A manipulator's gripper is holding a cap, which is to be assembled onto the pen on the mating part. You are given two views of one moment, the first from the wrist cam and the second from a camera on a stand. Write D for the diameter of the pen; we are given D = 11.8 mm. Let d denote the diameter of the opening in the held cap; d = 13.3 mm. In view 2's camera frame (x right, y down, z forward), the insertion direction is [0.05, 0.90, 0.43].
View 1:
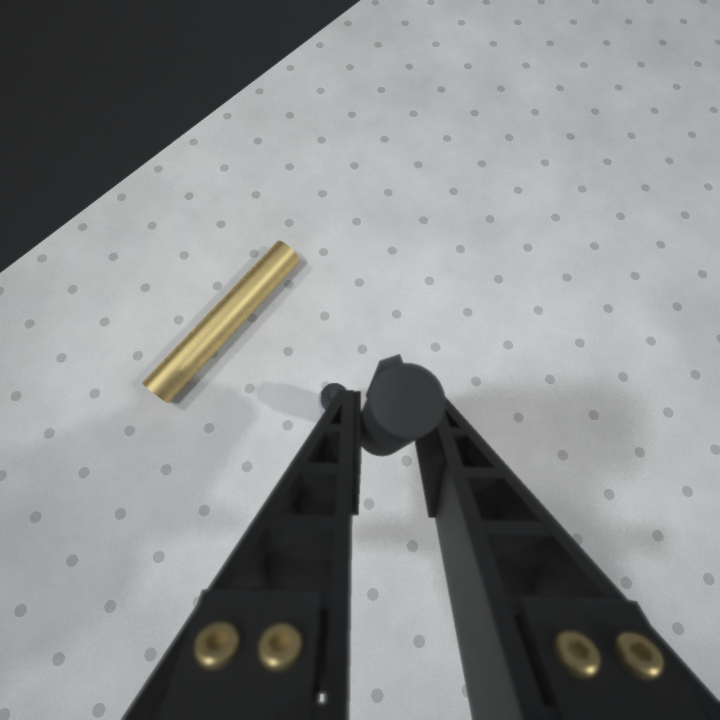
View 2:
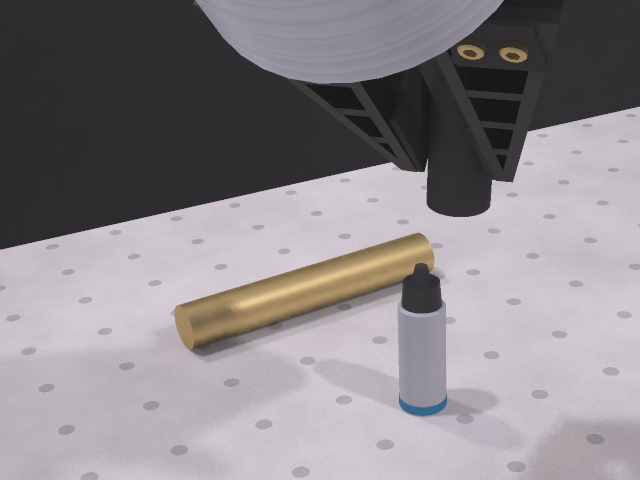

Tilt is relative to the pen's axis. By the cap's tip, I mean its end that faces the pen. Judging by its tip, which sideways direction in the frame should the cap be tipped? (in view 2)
Right
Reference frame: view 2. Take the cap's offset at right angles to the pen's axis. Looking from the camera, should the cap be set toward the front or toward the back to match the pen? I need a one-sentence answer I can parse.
It should be set toward the back.
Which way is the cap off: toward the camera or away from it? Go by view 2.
Toward the camera, 22 mm.
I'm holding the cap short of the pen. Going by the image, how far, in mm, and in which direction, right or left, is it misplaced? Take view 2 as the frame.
10 mm, right
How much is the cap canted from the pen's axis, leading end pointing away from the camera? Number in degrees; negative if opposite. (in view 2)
1
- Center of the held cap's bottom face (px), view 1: (381, 430)
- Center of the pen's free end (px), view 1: (333, 392)
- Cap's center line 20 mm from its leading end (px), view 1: (389, 420)
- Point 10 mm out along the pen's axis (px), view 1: (333, 386)
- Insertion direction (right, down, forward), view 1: [-0.02, 0.29, 0.96]
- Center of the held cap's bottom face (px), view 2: (458, 204)
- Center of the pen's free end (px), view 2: (421, 265)
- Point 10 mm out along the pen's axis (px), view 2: (420, 233)
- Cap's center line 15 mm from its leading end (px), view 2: (460, 149)
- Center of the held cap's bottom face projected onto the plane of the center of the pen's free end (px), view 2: (457, 303)
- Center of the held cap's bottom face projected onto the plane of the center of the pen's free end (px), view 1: (375, 441)
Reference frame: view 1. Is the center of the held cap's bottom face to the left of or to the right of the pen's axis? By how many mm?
Right, 16 mm
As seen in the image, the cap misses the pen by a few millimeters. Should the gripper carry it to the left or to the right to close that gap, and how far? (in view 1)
To the left, 16 mm
